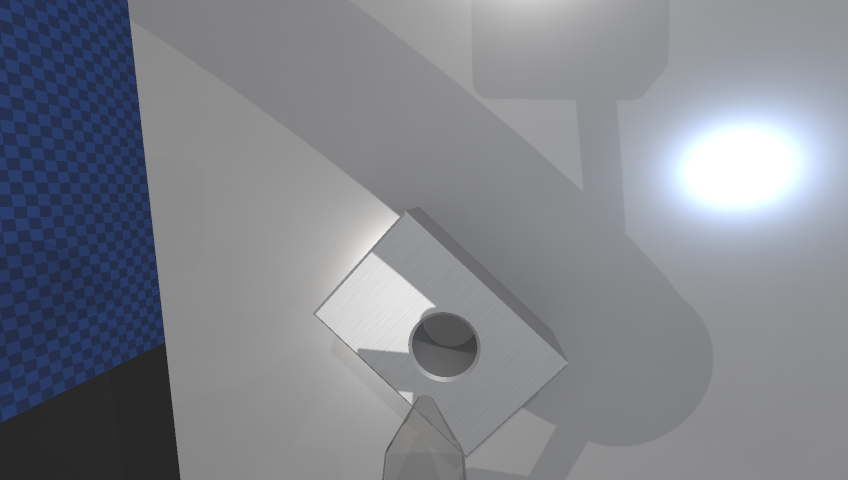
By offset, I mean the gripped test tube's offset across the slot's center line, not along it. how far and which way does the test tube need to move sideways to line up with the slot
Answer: 2 mm right
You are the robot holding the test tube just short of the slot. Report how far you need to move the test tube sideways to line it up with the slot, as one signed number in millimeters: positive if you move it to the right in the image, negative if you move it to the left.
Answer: +2 mm
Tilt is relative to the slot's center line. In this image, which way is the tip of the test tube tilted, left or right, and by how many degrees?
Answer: Left, 10 degrees
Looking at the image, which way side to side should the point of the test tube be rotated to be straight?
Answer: Right
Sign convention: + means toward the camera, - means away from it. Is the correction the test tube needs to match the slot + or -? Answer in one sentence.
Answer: The correction is +.
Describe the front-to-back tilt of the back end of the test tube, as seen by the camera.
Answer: Leaning away from the camera
